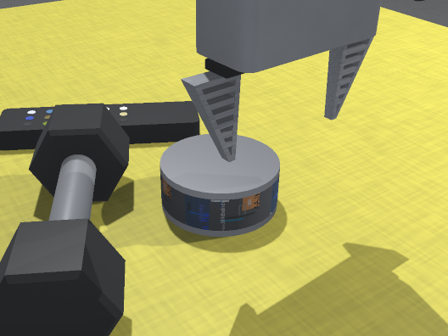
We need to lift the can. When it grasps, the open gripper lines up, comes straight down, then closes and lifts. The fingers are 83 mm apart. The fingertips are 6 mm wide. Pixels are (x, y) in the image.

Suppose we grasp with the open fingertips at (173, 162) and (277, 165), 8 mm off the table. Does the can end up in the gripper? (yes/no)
no
